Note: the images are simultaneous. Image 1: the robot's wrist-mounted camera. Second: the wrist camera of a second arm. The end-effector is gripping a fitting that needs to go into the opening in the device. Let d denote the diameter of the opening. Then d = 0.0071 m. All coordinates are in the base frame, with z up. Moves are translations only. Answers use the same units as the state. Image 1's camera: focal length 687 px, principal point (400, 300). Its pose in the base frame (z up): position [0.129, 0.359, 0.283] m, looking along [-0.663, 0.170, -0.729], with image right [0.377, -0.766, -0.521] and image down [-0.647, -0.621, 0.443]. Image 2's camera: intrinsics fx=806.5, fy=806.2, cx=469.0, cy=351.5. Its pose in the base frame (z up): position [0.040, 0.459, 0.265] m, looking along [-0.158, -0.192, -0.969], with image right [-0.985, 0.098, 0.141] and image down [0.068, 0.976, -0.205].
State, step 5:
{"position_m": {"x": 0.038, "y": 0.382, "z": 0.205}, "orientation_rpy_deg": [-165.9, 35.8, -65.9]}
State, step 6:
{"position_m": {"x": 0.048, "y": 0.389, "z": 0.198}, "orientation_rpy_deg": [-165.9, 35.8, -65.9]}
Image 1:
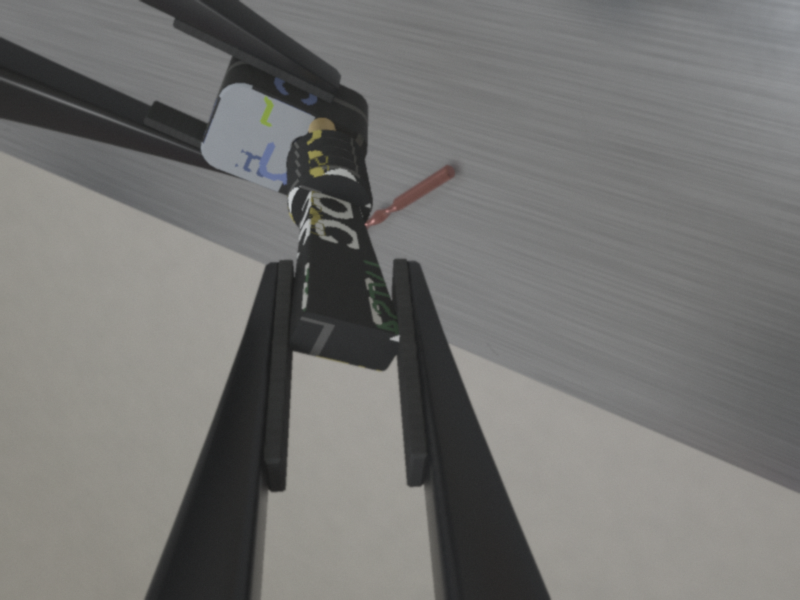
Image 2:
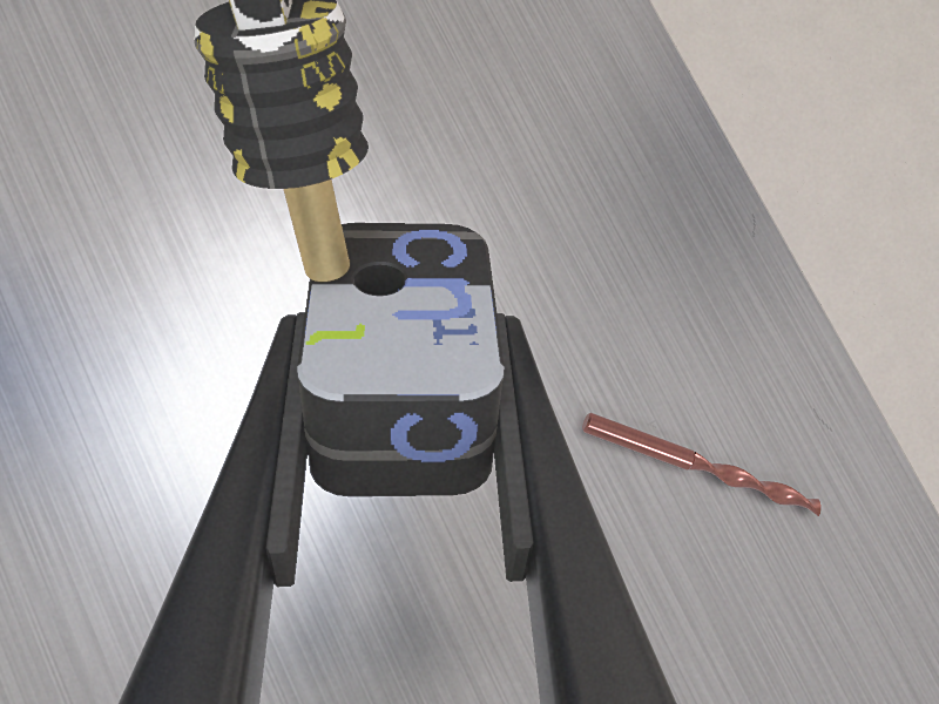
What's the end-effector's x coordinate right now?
0.048 m
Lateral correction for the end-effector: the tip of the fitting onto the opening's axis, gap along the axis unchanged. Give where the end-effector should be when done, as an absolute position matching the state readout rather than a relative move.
{"x": 0.041, "y": 0.391, "z": 0.199}
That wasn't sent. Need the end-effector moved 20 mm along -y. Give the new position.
{"x": 0.048, "y": 0.369, "z": 0.198}
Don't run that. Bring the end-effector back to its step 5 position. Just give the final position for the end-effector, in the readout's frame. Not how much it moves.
{"x": 0.038, "y": 0.382, "z": 0.205}
